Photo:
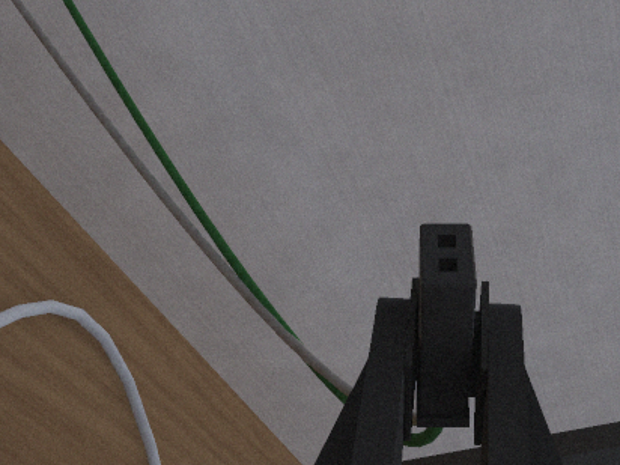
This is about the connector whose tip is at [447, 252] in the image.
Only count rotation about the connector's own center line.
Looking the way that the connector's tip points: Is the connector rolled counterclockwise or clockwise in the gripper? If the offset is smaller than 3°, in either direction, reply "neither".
clockwise

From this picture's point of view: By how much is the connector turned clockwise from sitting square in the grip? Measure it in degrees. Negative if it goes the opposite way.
-4.6

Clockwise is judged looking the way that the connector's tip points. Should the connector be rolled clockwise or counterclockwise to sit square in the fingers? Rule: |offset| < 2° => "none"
counterclockwise

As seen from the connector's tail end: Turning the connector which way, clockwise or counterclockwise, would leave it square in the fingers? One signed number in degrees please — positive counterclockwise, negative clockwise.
4.6
